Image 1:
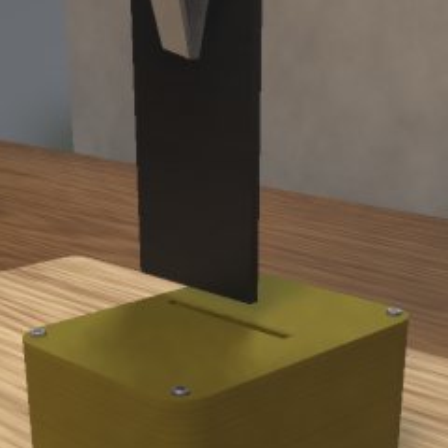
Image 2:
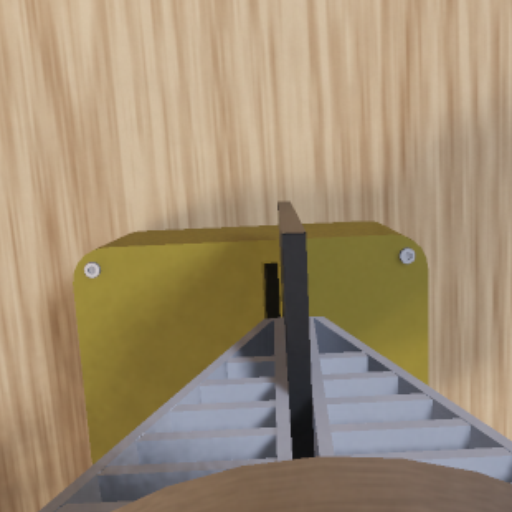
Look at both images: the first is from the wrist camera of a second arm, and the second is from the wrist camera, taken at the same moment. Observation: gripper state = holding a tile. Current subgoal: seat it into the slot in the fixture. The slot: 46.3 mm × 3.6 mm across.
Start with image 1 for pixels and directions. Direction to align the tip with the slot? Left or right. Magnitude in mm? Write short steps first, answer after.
Tip at [196, 286], slot at [225, 316]
Gap along the axis ≈ 4.5 mm
Pushed straight in, it lands at [196, 301]
Its miss has a component of 28.9 px left
Scale that way ≈ 3.52 px/mm
Offset = 28.9 / 3.52 = 8.2 mm
So: right, 8.2 mm
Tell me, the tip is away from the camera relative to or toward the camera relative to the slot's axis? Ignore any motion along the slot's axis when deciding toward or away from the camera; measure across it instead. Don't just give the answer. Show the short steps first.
Image 1: tip at [196, 286], slot at [225, 316]
Image 2: tip at [287, 293], slot at [275, 351]
Let g be the gap along the axis, d the offset away from image 1's camera, and s the offset to the right in image 1
s ≈ -8.2 mm
In image 1 it looks 8.7 mm out along the axis: 0.95 g + 0.31 d + 0.01 s = 8.7
In image 2 it looks -14.5 mm out along the axis: 0.24 g - 0.72 d + 0.65 s = -14.5
Solving: g = 4.6 mm, d = 14.3 mm
So: away
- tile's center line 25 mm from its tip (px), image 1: [195, 199]
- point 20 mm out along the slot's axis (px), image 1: [225, 245]
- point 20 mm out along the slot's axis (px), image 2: [275, 371]
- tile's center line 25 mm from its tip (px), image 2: [290, 311]
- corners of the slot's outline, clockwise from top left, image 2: [263, 263], [278, 263], [285, 434], [272, 434]
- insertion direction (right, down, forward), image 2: [-0.02, -0.22, 0.98]
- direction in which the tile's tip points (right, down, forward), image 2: [-0.02, -0.22, 0.98]
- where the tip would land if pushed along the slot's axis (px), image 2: [287, 290]
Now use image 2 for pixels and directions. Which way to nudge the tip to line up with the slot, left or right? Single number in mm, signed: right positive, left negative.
-3.3
